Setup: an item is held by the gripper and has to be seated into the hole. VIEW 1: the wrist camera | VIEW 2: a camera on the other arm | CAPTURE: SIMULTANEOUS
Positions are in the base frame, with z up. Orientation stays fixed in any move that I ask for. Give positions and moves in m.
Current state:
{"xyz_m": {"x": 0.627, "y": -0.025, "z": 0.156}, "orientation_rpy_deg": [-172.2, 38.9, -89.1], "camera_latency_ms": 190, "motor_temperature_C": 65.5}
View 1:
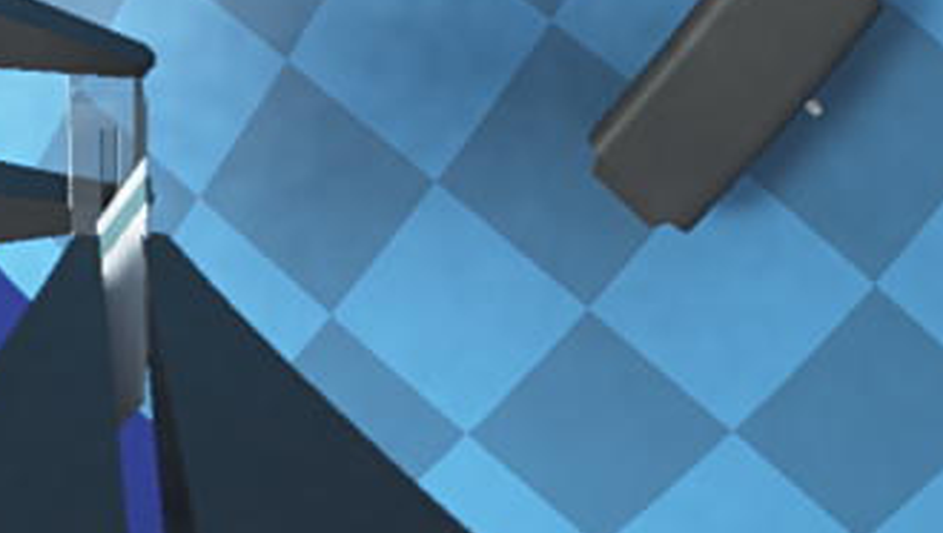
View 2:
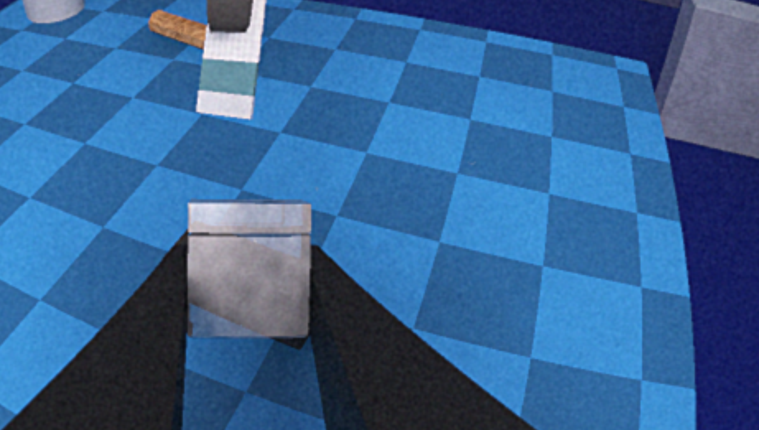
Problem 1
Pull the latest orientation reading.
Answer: [-172.2, 38.9, -89.1]
